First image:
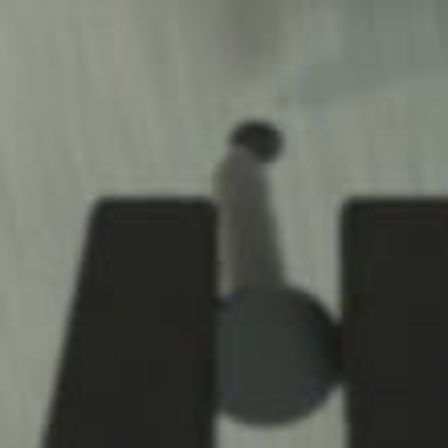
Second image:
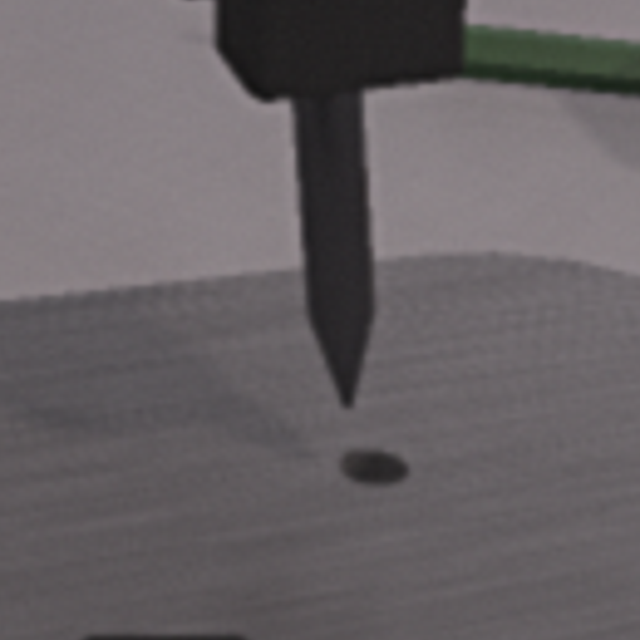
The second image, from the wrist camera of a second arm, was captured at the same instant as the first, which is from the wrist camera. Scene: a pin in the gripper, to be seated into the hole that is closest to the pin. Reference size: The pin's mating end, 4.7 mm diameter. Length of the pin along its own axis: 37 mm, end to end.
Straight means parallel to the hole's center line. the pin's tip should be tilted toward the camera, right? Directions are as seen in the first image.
yes
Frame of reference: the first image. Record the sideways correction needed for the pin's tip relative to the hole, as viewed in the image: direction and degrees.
Right, 4°
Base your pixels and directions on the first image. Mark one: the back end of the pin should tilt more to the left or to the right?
left
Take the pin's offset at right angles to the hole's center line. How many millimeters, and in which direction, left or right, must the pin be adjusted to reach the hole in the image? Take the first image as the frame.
1.9 mm, right
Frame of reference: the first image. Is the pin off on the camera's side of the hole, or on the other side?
the camera's side
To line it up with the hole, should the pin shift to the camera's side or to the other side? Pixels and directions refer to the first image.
the other side
